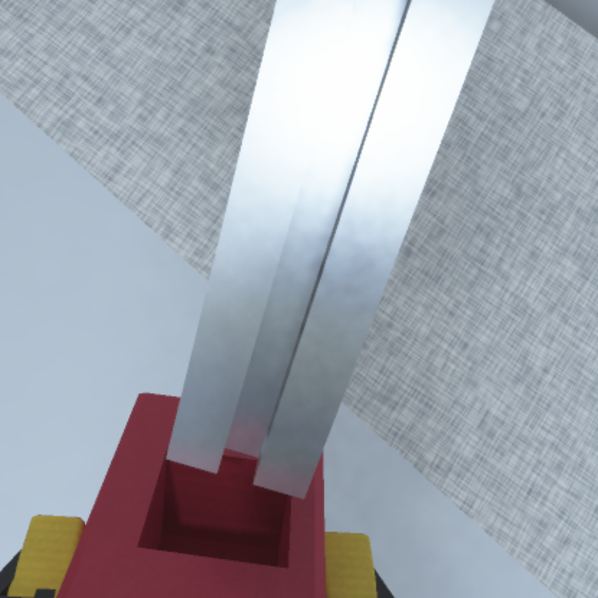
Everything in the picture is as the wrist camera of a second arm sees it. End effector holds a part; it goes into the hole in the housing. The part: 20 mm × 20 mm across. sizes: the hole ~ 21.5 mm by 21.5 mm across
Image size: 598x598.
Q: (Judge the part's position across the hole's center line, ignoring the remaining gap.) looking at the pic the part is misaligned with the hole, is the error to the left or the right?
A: to the right

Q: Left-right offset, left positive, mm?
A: -2.4 mm

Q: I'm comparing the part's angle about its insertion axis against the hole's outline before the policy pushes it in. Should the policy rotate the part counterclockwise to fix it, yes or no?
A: Yes.

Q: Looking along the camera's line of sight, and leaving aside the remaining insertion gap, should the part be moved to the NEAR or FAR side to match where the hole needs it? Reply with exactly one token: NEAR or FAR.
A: NEAR

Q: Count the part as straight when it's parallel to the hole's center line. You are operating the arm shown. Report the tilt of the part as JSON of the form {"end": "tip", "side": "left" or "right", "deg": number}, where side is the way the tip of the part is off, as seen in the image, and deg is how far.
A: {"end": "tip", "side": "left", "deg": 8}

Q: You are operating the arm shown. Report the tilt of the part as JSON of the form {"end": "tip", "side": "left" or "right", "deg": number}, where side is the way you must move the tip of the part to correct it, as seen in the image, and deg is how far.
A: {"end": "tip", "side": "right", "deg": 8}

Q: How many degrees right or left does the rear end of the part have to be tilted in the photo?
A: 8° left.
